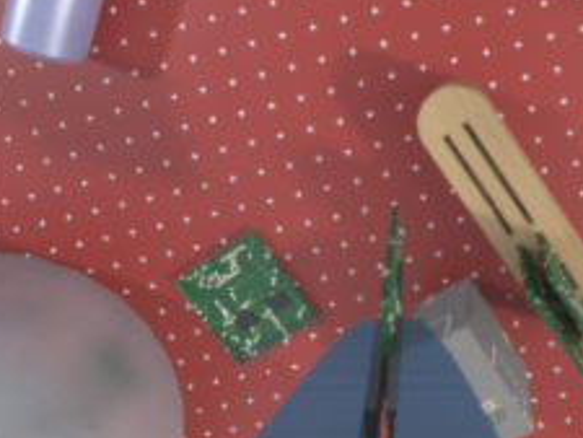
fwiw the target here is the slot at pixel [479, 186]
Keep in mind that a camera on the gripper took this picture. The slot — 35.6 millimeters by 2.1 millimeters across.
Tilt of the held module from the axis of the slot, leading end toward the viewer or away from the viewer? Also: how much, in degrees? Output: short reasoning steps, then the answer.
If it were straight, the held module would be seen about 23° from end-on
It's seen about 32° from end-on
Its rear end leans 32 - 23 = 9° away from the viewer, so its leading end points toward the viewer
Answer: toward, 9°
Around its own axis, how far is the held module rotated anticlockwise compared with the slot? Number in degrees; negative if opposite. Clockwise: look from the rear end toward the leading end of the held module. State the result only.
-35
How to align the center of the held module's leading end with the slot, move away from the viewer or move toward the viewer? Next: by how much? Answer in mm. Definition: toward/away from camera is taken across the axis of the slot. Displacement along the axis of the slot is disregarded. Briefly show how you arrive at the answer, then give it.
Leading end at [397, 268], slot at [479, 186]
Gap along the axis ≈ 32.3 mm
Pushed straight in, it lands at [413, 227]
Its miss has a component of 55.0 px away from the viewer
Scale that way ≈ 3.28 px/mm
Offset = 55.0 / 3.28 = 16.8 mm
Answer: toward, 16.8 mm
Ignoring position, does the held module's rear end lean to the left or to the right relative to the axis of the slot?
right
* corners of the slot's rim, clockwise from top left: [441, 138], [447, 134], [515, 234], [509, 237]
